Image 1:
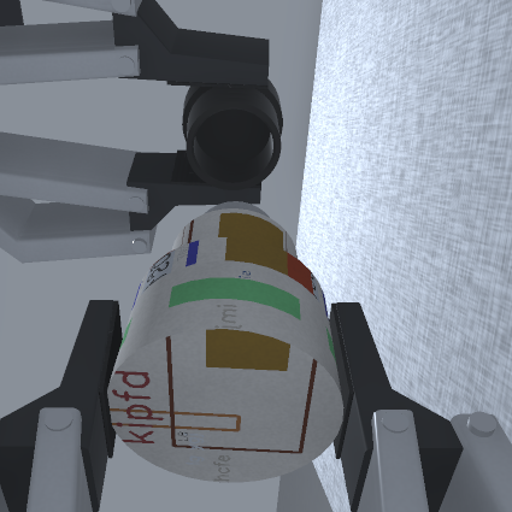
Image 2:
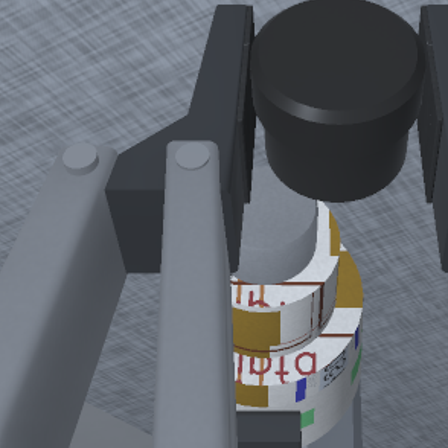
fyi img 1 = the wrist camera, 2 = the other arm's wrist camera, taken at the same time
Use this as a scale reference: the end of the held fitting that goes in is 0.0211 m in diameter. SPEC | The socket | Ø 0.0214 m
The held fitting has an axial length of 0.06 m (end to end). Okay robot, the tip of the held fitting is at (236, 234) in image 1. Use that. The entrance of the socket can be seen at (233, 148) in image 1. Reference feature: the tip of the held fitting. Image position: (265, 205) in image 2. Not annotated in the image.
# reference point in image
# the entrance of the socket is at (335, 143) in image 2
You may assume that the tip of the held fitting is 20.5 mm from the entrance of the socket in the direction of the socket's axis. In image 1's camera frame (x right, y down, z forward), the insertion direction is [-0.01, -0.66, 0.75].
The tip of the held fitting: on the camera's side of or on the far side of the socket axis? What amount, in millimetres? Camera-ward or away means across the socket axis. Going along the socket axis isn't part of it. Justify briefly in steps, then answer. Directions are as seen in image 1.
Image 1: tip at (236, 234), socket at (233, 148)
Image 2: tip at (265, 205), socket at (335, 143)
Let g be the gap along the axis, d the offset away from image 1's camera, and s the offset to the right in image 1
s ≈ -0.2 mm
In image 1 it looks 21.5 mm out along the axis: 0.45 g + 0.89 d = 21.5
In image 2 it looks 12.5 mm out along the axis: 0.62 g - 0.03 d - 0.79 s = 12.5
Solving: g = 20.6 mm, d = 13.8 mm
Answer: Far side, 13.8 mm
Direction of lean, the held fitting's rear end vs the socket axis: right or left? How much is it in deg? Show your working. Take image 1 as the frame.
Tip at (236, 234)
50 mm back along its center line: (226, 378)
If it were straight, that would be at (241, 372)
The difference has a component of 15.0 px left
At about 4.93 px/mm, that's 15.0 / 4.93 = 3.0 mm
Its rear end leans asin(3.0 / 50) = 3° that way, so its tip points right
Answer: Left, 3°
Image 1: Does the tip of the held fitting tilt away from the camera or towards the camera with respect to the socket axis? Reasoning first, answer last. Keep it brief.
If it were straight, the held fitting would be seen about 34° from end-on
It's seen about 36° from end-on
Its rear end leans 36 - 34 = 2° away from the camera, so its tip points towards the camera
Answer: Towards
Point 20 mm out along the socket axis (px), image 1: (235, 186)
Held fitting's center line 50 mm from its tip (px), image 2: (267, 337)
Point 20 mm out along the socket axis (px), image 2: (334, 206)
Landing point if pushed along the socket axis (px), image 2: (259, 140)
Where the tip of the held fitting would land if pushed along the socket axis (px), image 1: (234, 193)
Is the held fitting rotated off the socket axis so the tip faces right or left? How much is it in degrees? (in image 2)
Right, 2°
